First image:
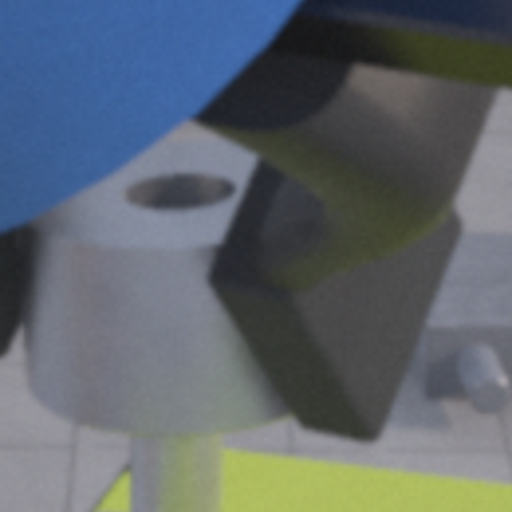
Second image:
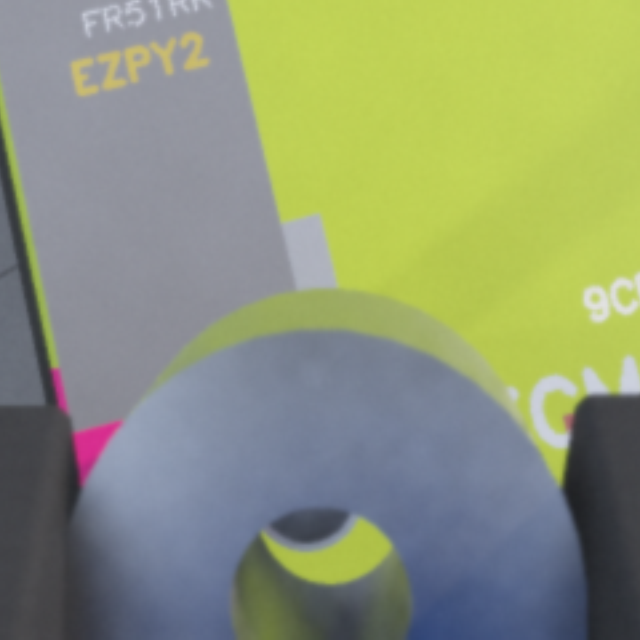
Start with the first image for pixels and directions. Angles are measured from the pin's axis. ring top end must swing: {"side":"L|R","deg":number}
{"side":"R","deg":4}
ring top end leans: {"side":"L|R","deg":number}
{"side":"L","deg":4}
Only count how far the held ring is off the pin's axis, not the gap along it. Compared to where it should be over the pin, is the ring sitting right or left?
right
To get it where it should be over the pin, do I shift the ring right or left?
left
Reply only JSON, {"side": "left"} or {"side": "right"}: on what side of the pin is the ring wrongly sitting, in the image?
{"side": "right"}
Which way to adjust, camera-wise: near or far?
Far.
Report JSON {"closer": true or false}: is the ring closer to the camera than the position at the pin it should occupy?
{"closer": true}
